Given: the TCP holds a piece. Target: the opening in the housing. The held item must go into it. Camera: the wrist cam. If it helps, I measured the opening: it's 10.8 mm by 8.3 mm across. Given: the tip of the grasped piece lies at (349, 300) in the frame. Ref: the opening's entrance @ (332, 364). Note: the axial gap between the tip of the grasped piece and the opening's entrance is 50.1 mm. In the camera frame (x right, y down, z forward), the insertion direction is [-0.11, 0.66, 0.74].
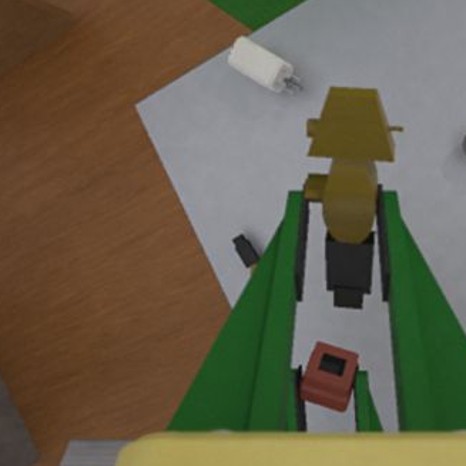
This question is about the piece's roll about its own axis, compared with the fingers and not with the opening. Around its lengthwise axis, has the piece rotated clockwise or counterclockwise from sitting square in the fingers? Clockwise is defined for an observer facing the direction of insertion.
Clockwise

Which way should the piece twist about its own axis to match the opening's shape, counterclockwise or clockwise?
Clockwise

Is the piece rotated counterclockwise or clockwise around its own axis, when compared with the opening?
Counterclockwise

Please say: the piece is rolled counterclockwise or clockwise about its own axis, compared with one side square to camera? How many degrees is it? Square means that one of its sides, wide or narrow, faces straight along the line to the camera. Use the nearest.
Clockwise, 5.2°

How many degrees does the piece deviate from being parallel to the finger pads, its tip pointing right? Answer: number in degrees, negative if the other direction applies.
0.0

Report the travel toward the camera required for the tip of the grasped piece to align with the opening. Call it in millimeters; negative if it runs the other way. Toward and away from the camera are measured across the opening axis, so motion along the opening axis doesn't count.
0.9

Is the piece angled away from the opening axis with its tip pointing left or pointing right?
Right

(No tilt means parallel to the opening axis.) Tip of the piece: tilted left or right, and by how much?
Right by 7.0°

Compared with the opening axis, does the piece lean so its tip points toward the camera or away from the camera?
Toward

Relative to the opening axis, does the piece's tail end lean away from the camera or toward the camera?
Away

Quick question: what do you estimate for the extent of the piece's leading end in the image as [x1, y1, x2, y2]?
[334, 291, 363, 309]

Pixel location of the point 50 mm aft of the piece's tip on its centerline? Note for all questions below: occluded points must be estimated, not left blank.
(351, 187)

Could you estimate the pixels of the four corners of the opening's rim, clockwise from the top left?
(323, 352), (347, 359), (342, 377), (317, 369)

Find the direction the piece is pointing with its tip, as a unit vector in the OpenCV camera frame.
[0.00, 0.74, 0.68]

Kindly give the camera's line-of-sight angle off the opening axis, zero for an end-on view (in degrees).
25.2°

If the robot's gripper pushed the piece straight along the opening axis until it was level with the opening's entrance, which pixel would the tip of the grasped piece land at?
(335, 363)
